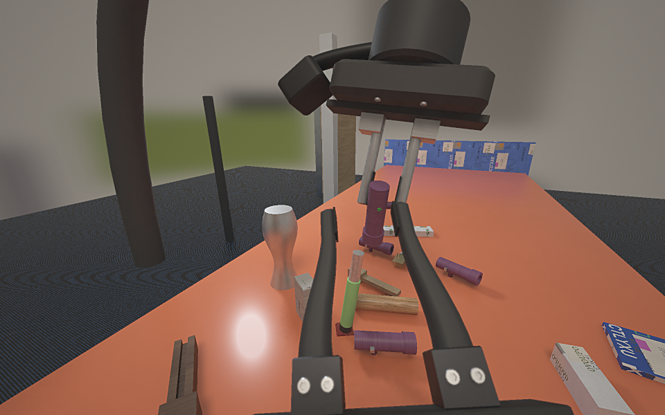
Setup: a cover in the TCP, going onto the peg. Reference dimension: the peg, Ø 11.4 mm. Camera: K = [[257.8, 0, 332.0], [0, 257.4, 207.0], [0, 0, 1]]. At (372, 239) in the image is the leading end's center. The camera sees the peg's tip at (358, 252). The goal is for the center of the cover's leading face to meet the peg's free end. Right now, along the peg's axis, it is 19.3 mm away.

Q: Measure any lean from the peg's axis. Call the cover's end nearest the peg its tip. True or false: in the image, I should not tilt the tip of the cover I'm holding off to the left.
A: False
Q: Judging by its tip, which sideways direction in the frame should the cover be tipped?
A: Left
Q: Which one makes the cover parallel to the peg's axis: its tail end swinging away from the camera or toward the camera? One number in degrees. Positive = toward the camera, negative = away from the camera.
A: -17
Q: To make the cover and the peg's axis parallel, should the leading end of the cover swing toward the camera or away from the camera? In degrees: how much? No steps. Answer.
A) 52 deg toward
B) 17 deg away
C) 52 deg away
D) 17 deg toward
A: D
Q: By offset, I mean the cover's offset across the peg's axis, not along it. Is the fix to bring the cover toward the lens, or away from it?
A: Away from the lens, 7 mm.
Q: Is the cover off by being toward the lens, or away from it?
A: Toward the lens, 7 mm.
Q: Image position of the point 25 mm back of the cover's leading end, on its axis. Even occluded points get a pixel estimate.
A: (375, 218)
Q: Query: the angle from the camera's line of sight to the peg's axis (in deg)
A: 63
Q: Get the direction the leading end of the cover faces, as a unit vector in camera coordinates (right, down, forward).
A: [-0.02, 0.83, 0.56]
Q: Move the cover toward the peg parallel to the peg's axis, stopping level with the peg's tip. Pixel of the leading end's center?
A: (368, 258)
